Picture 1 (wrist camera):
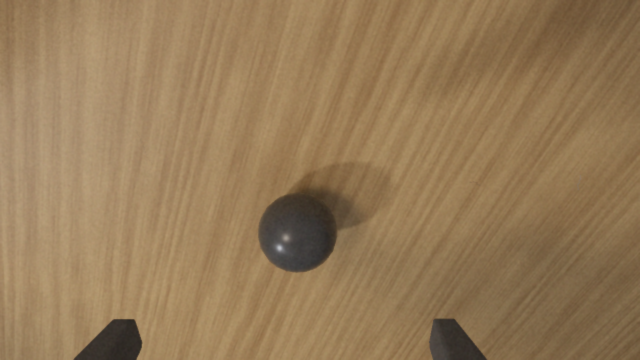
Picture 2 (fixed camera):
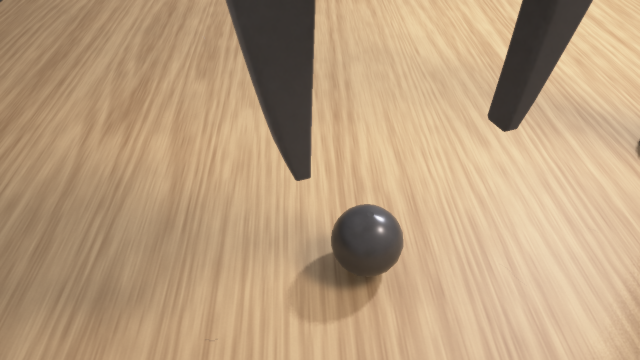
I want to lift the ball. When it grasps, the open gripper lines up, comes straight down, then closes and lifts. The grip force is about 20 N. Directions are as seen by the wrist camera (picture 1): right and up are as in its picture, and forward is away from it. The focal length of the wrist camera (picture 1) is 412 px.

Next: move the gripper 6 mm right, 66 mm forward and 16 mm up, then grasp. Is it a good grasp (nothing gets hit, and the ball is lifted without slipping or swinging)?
Yes

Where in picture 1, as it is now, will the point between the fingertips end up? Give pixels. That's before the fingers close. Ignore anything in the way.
(311, 237)

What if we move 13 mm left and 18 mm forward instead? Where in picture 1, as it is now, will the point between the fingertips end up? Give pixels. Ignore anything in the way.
(248, 310)

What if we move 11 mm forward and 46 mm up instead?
(288, 163)

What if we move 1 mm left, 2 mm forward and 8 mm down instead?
(283, 356)

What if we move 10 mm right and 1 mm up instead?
(323, 327)

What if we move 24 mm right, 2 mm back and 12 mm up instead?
(374, 290)

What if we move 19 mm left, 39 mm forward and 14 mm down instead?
(241, 331)

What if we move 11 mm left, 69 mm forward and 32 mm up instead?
(273, 200)
